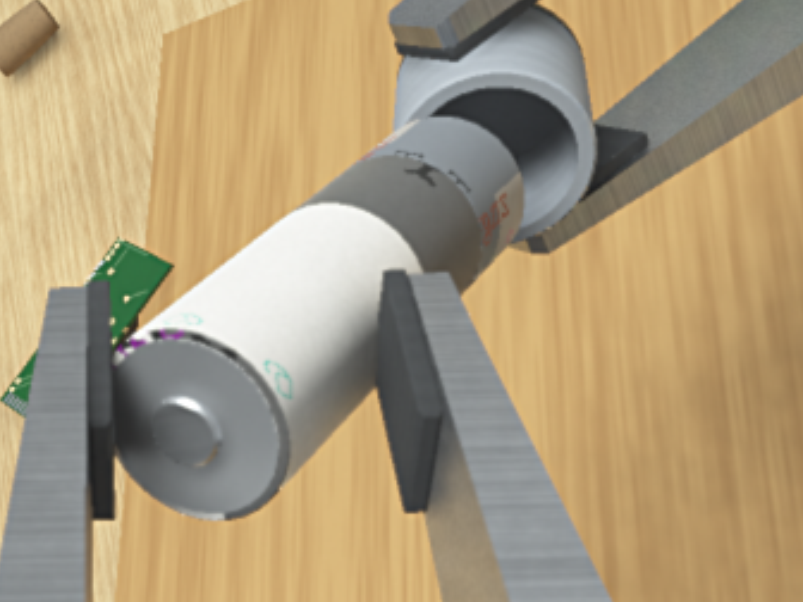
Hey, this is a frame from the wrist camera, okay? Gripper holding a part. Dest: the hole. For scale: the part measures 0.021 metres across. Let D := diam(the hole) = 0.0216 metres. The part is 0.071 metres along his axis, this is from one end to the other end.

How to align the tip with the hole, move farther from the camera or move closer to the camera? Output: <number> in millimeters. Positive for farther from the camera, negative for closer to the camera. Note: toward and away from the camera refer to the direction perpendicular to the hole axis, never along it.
-0.5
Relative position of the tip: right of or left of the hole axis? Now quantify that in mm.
left, 5.9 mm
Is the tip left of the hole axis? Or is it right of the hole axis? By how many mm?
left, 5.9 mm
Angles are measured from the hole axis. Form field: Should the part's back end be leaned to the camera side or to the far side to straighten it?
The back end should be leaned 10° to the far side.
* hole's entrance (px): [491, 162]
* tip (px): [444, 194]
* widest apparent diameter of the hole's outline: 173 px
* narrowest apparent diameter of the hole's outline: 145 px
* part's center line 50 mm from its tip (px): [278, 347]
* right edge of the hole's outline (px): [578, 157]
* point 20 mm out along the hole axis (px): [493, 239]
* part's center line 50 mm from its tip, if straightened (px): [439, 426]
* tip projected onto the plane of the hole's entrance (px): [445, 169]
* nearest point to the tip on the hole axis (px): [492, 188]
